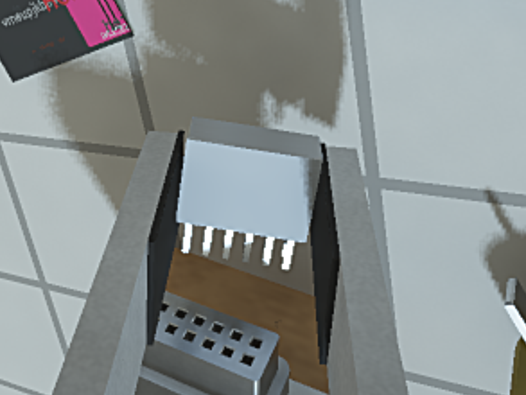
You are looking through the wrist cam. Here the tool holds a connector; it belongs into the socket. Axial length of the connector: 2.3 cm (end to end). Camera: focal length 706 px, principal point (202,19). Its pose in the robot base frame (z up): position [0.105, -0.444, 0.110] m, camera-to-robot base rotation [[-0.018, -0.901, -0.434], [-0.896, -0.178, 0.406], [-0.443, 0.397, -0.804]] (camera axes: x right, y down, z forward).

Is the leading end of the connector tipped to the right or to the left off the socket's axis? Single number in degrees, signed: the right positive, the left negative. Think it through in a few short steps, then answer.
Leading end at (235,252)
20 mm back along its center line: (252,152)
If it were straight, that would be at (236,159)
The difference has a component of 17.0 px to the right
At about 6.05 px/mm, that's 17.0 / 6.05 = 2.8 mm
Its tail end leans asin(2.8 / 20) = 8° that way, so its leading end points to the left
Answer: -8
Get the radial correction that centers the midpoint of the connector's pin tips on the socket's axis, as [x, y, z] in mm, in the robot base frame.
[0.0, 0.8, 11.7]
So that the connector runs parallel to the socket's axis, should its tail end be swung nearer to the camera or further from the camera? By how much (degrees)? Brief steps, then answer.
If it were straight, the connector would be seen about 46° from end-on
It's seen about 53° from end-on
Its tail end leans 53 - 46 = 7° further from the camera, so its leading end points nearer to the camera
Answer: 7° nearer
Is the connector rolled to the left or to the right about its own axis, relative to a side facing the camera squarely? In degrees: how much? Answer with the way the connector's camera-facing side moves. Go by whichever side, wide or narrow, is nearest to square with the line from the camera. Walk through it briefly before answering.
Across its leading end, its midline runs from (183,243) to (288,260)
Square to the camera, that would run from (184,241) to (288,262)
So it's rolled about 3° to the right
Answer: 3° right
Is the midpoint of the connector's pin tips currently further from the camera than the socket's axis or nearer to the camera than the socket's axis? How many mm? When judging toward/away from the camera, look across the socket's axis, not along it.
10.3 mm further
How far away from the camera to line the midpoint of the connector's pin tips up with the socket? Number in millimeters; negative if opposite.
-10.3
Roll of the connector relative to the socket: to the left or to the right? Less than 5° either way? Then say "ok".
right
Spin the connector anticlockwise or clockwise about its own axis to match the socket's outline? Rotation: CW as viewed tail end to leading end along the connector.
clockwise
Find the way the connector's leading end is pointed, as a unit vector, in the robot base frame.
[-0.98, 0.08, 0.17]
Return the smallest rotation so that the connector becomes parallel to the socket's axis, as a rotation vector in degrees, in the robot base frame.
[0, -10, 4]
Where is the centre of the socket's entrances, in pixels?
(203,331)
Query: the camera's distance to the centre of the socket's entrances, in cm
13.0 cm
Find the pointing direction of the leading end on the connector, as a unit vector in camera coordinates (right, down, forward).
[-0.12, 0.94, 0.33]
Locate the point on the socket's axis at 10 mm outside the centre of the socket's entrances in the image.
(202,287)
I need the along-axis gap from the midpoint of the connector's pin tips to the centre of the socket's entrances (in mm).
7.6
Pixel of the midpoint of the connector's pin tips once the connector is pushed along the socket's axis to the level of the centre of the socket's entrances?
(235,284)
